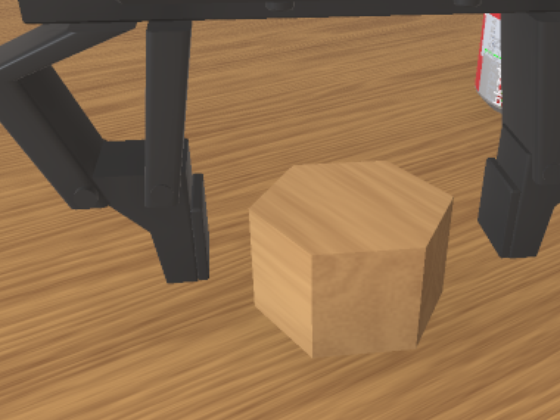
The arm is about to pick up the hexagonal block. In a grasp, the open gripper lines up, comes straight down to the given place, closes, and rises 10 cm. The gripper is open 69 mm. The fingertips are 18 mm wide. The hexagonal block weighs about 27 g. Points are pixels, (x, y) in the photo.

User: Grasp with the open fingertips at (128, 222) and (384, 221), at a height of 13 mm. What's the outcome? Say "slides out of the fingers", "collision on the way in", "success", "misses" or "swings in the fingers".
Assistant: collision on the way in
